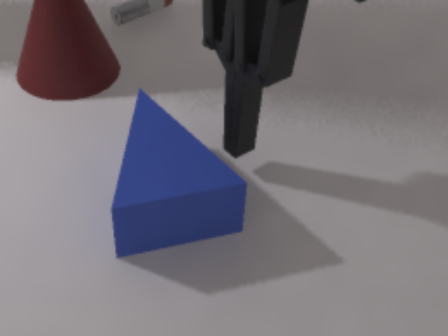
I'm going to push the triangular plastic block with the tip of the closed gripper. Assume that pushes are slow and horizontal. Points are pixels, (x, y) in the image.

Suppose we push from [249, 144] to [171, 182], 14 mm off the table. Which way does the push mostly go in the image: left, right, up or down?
left

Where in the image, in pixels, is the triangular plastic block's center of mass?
[165, 180]

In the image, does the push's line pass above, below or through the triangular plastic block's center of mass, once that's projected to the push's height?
Through it

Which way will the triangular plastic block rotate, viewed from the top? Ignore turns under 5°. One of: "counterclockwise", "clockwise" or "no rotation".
no rotation
